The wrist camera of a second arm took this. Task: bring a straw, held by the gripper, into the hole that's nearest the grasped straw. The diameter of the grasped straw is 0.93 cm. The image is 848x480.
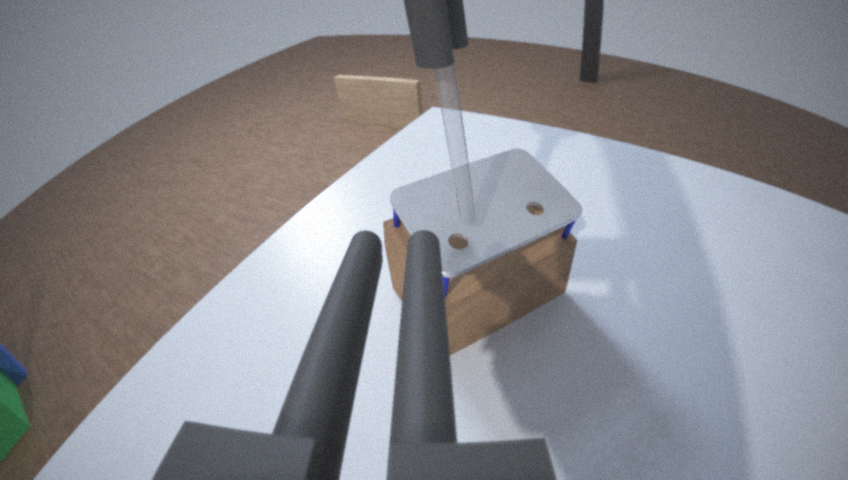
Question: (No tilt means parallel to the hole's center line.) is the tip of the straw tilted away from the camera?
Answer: no
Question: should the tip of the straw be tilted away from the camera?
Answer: yes
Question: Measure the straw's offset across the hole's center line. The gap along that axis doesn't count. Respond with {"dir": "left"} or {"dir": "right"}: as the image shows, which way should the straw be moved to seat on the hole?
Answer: {"dir": "left"}
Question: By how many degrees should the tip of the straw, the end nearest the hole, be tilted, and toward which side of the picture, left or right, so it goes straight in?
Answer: 14° to the left
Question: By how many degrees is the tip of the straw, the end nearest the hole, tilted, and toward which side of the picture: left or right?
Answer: 14° to the right
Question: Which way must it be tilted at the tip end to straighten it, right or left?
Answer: left
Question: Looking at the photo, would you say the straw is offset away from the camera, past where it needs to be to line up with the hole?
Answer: Yes
